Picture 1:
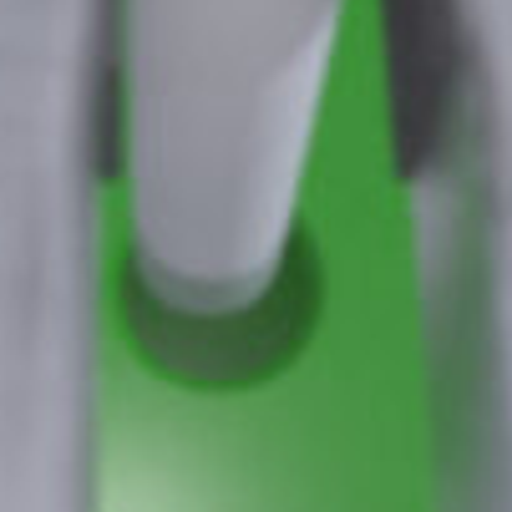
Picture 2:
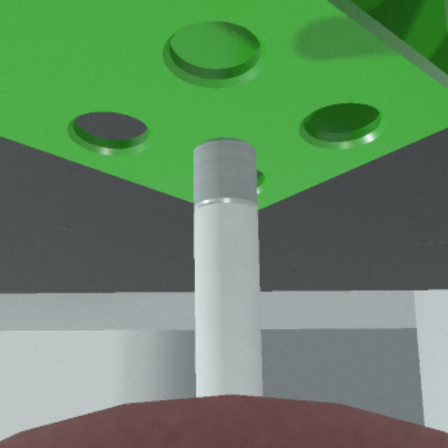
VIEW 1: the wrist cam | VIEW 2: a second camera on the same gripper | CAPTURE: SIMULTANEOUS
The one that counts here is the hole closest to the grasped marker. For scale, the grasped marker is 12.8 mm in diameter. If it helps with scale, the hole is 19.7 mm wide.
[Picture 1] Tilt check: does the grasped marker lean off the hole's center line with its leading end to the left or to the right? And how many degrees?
1° right

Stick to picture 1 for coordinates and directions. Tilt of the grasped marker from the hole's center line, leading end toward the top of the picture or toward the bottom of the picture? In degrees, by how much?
7° down

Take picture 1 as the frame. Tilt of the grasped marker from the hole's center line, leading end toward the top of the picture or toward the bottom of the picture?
down
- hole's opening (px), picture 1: (216, 284)
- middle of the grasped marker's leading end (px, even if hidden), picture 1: (206, 249)
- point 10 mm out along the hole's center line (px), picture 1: (222, 269)
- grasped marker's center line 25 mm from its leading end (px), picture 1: (216, 159)
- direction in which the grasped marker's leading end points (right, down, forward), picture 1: [-0.05, 0.44, 0.90]
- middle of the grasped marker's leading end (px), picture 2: (224, 148)
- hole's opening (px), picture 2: (215, 57)
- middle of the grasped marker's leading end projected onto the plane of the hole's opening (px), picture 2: (225, 57)
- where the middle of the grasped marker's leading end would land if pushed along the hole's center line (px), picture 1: (195, 283)

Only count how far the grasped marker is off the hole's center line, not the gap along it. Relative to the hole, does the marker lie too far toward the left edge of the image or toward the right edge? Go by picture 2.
It lies too far toward the right edge.

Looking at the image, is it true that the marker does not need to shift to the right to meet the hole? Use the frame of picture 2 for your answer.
Yes
